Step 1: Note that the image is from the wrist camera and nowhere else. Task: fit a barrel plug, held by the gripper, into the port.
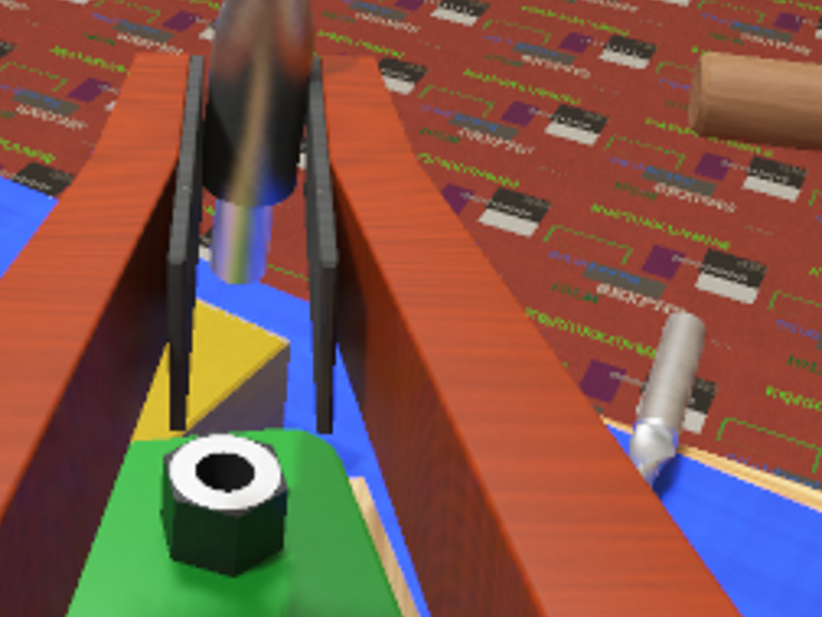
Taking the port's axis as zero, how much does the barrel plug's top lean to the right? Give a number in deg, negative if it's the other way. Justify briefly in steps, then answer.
Tip at (236, 273)
20 mm back along its center line: (257, 96)
If it were straight, that would be at (249, 88)
The difference has a component of 8.5 px to the right
At about 11.02 px/mm, that's 8.5 / 11.02 = 0.8 mm
Its top leans asin(0.8 / 20) = 2° that way, so its tip points to the left
=> 2
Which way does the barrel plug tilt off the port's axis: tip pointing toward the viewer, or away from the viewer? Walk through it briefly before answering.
If it were straight, the barrel plug would be seen about 56° from end-on
It's seen about 53° from end-on
Its top leans 56 - 53 = 3° toward the viewer, so its tip points away from the viewer
=> Away
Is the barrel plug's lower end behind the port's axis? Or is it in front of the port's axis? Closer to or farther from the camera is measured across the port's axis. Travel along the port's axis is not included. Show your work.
Tip at (236, 273), port at (225, 471)
Gap along the axis ≈ 20.7 mm
Pushed straight in, it lands at (225, 445)
Its miss has a component of 26.0 px away from the viewer
Scale that way ≈ 6.61 px/mm
Offset = 26.0 / 6.61 = 3.9 mm
=> Behind
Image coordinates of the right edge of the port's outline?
(255, 474)
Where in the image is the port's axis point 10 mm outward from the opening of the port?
(230, 389)
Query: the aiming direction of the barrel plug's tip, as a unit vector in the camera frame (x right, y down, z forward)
[-0.09, 0.88, 0.47]
